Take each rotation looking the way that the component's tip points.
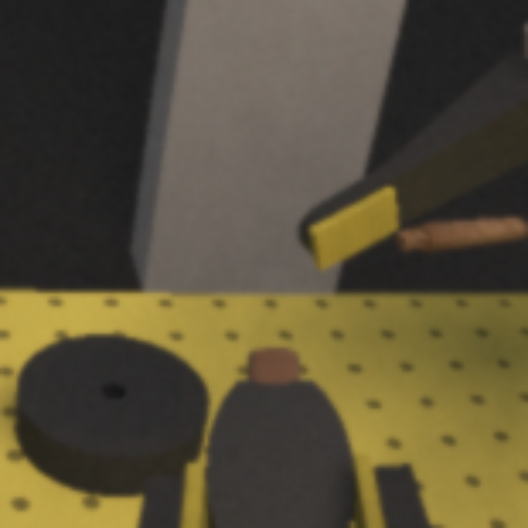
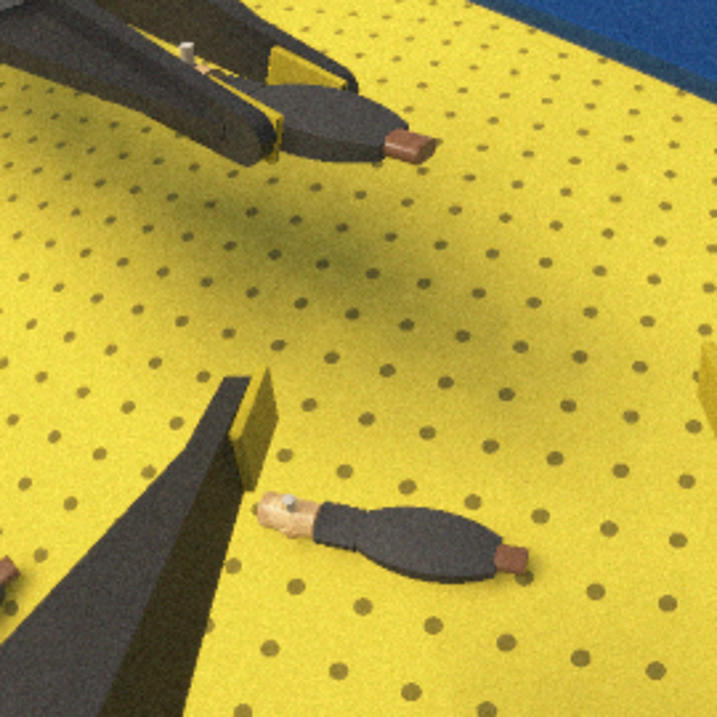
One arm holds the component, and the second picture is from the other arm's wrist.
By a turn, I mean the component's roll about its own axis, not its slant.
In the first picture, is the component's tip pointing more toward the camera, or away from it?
away
